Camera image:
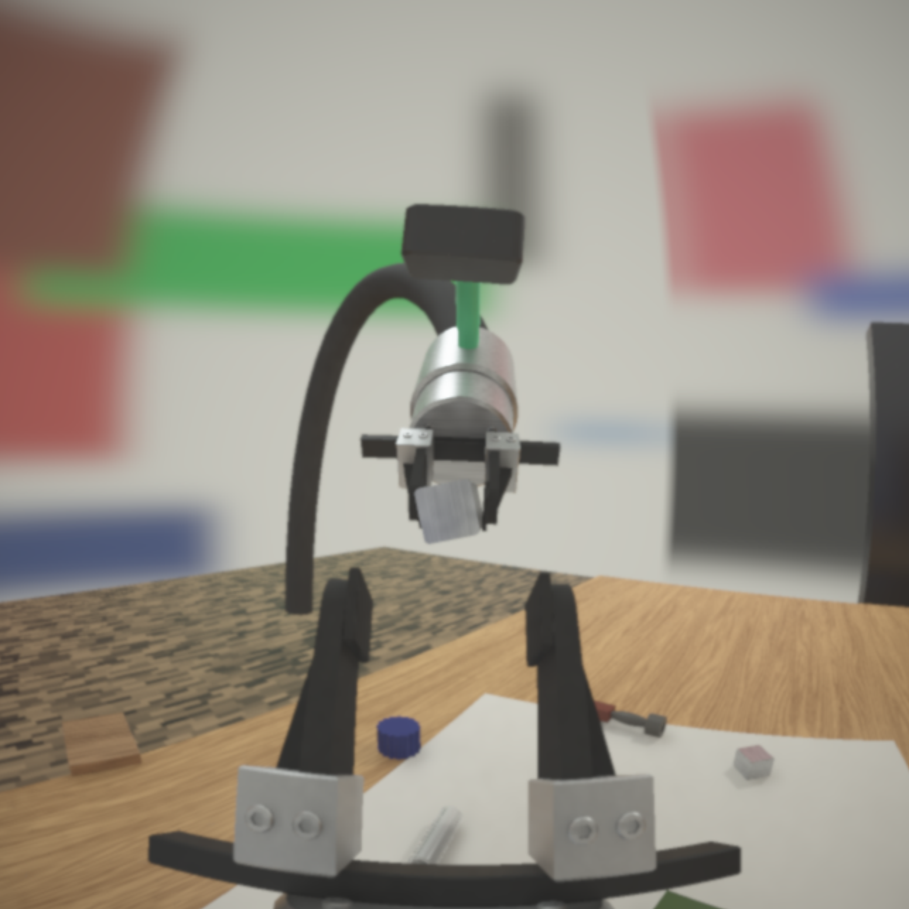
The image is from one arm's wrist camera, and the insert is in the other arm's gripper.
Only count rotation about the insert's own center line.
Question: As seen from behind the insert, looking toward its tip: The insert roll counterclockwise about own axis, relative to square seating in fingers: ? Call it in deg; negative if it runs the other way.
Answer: -14
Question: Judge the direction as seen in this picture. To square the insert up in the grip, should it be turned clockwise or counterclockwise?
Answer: Clockwise
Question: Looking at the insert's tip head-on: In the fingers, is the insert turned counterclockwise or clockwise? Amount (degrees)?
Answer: Counterclockwise, 14°
